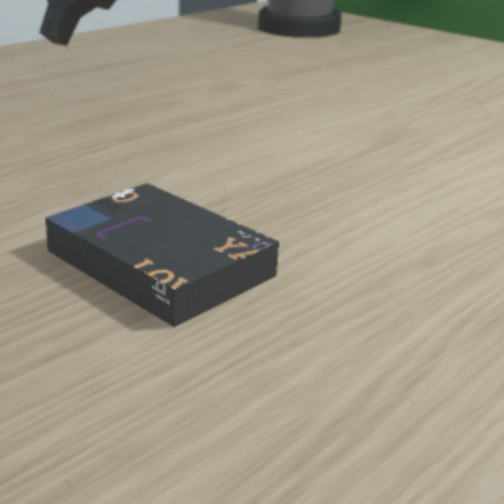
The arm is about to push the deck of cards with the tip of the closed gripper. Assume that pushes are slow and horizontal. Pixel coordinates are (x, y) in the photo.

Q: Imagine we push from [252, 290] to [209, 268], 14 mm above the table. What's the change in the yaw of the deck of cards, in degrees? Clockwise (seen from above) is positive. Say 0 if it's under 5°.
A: 0
